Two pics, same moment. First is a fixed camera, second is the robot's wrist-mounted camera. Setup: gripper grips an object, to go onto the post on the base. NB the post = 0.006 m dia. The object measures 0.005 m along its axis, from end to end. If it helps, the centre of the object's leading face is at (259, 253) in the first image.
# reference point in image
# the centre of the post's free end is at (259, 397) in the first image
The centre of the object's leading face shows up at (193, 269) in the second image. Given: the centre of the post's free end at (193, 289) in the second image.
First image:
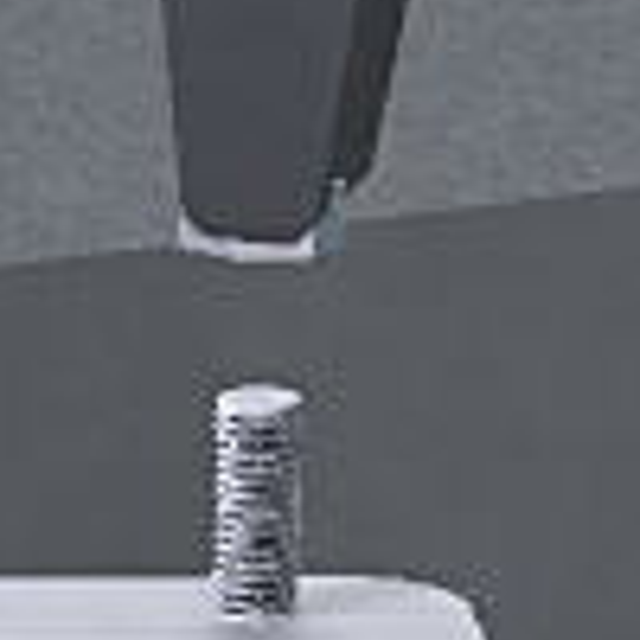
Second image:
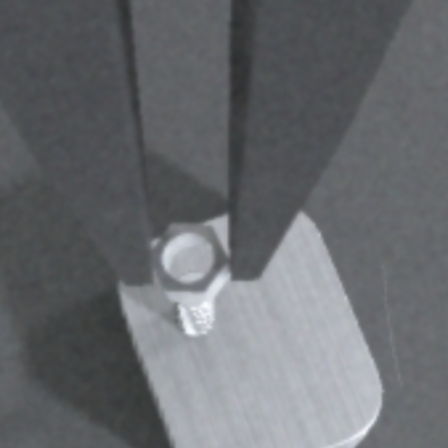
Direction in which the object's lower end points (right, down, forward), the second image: [0.11, 0.16, 0.98]
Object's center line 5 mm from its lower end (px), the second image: (188, 257)
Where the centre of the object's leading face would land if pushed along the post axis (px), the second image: (194, 290)
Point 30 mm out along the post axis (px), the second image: (189, 217)
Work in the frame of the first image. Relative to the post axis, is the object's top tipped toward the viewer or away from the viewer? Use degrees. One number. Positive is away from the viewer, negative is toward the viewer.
8
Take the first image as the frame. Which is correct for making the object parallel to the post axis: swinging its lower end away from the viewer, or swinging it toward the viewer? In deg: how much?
Away, 8°
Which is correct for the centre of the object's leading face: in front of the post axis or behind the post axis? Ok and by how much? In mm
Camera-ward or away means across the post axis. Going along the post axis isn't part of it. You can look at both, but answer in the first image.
In front, 0.2 mm
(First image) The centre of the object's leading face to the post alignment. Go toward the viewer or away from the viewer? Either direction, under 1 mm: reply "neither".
neither
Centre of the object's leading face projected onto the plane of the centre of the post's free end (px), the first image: (257, 397)
